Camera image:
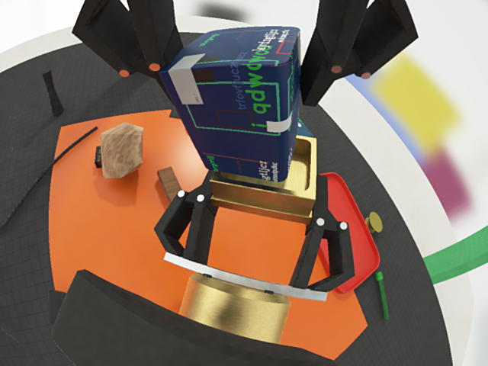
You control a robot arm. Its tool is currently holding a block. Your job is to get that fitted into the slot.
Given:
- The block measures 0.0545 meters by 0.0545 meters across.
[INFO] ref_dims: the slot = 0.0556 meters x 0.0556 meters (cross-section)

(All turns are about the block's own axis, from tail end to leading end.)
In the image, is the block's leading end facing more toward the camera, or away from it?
away
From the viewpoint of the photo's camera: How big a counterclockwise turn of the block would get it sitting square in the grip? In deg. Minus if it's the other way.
18
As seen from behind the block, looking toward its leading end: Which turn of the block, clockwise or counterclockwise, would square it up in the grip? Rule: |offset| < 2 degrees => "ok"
counterclockwise
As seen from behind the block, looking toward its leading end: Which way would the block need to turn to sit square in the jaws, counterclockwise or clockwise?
counterclockwise
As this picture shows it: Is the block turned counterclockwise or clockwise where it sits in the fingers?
clockwise
